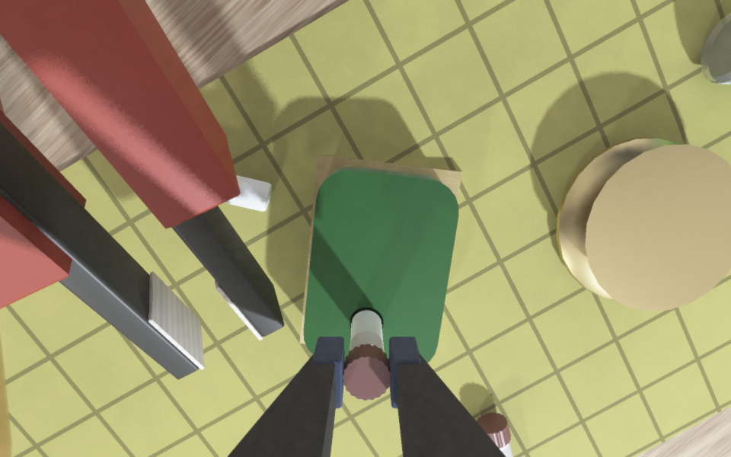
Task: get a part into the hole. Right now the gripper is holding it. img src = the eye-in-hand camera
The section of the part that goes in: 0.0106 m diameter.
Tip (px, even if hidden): x=366, y=323
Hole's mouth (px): x=366, y=323
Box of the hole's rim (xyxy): [349, 307, 383, 339]
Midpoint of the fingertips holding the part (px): x=366, y=358
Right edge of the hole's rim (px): x=383, y=323
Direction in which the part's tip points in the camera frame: [0.00, -0.20, 0.98]
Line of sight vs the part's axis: 23.7°
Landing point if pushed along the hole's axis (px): x=366, y=321
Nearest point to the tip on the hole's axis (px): x=366, y=325
